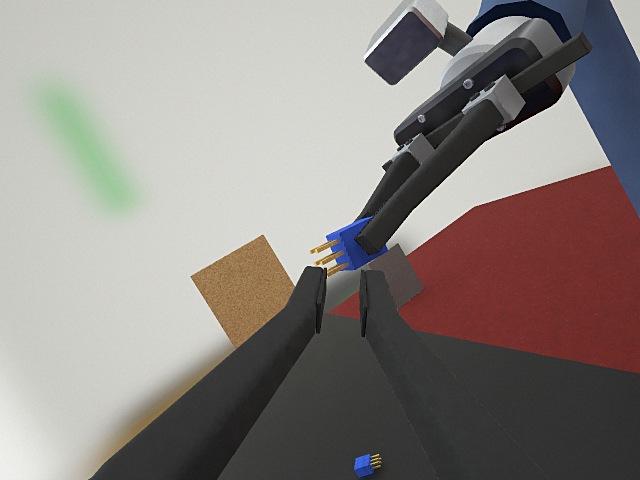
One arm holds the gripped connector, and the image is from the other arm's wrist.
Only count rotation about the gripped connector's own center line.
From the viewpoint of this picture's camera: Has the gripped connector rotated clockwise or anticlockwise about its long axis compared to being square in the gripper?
clockwise
